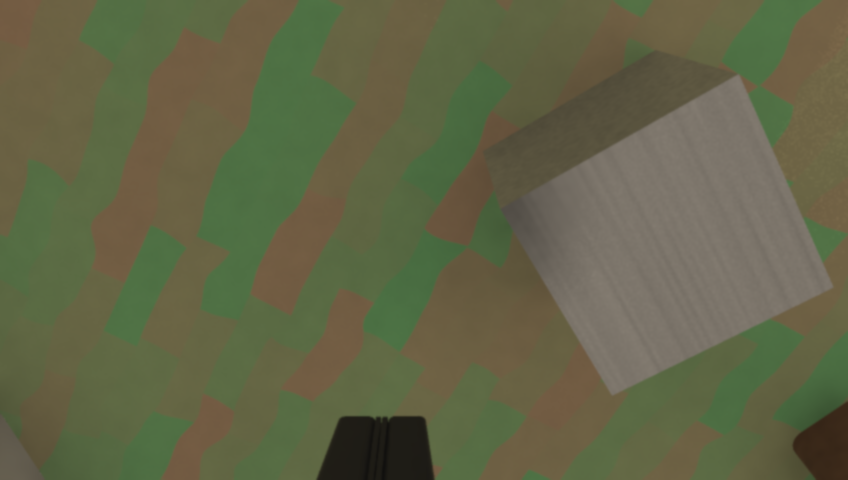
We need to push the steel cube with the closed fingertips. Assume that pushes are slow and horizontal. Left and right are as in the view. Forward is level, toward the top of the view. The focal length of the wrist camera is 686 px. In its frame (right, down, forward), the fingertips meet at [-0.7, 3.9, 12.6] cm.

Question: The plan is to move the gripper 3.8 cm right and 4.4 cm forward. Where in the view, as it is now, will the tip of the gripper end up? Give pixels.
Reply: [614, 223]

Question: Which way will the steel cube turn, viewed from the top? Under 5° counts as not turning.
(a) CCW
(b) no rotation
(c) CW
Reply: c

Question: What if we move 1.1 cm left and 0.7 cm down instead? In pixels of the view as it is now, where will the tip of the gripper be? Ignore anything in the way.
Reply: [327, 425]
